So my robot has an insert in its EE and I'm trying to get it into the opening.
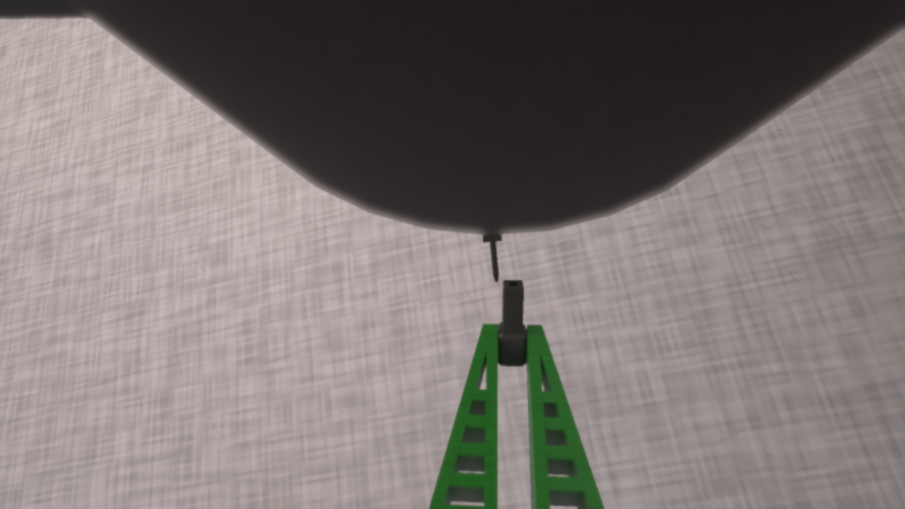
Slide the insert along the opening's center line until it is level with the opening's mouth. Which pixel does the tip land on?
(496, 281)
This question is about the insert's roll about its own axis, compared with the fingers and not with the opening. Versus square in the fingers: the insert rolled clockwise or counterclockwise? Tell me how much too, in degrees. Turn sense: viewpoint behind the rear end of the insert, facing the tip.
Can't tell exactly from this view: somewhere between 23° clockwise and 10° counterclockwise. I'd look again from closer, or from another side.
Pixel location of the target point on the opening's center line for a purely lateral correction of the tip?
(513, 283)
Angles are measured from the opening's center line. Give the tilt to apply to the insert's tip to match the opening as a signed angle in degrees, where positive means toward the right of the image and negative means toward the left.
-6°
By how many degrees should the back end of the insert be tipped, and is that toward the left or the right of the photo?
6°, toward the right.
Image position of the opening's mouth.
(513, 283)
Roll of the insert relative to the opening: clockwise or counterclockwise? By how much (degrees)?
Can't tell exactly from this view: somewhere between 17° clockwise and 17° counterclockwise. I'd look again from closer, or from another side.
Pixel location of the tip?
(496, 280)
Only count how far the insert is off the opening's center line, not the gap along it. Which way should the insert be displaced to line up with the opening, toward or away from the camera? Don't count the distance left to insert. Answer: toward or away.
toward
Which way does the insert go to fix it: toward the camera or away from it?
Toward the camera, 2 mm.
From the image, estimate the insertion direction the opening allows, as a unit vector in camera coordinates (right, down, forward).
[0.00, 0.96, 0.28]
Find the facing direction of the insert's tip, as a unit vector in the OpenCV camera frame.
[0.11, 0.96, 0.27]
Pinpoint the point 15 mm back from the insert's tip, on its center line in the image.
(492, 234)
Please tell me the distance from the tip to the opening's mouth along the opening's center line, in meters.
0.000 m
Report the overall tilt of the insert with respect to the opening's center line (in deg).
6°
